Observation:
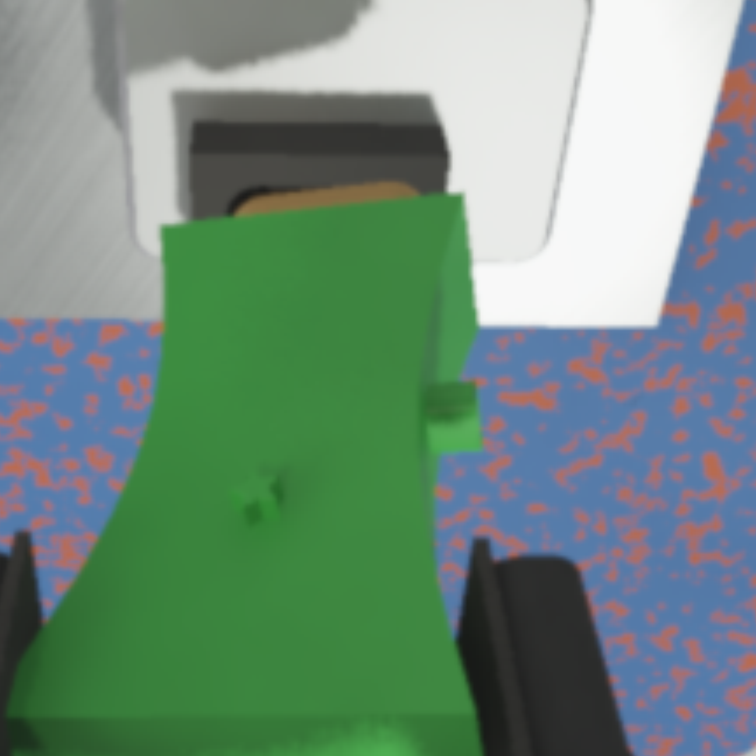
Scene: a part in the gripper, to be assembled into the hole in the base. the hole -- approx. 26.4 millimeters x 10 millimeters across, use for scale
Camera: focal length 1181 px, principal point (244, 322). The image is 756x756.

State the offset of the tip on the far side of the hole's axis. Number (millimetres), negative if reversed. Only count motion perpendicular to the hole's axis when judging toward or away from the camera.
-10
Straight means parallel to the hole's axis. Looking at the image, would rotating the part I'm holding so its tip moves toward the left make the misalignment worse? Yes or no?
No
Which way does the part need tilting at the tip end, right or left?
Left
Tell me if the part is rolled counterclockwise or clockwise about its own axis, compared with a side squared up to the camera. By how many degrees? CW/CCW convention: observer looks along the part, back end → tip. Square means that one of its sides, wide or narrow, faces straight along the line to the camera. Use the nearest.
Counterclockwise, 17°
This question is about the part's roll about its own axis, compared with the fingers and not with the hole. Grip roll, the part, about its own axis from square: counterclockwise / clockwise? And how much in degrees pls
Counterclockwise, 12°
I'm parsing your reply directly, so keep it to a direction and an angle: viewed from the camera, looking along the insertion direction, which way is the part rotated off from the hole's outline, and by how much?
counterclockwise 12°
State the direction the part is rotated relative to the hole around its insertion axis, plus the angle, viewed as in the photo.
counterclockwise, 12°
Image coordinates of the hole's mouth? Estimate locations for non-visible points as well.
(317, 217)
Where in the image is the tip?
(329, 217)
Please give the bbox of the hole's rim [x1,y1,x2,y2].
[226, 186, 408, 246]
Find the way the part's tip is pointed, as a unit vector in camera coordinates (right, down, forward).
[0.14, -0.60, 0.79]
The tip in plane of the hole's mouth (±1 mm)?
No
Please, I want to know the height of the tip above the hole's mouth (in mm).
16 mm
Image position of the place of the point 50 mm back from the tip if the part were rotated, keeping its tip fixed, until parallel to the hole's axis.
(353, 499)
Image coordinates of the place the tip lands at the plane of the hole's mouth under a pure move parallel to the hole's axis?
(324, 155)
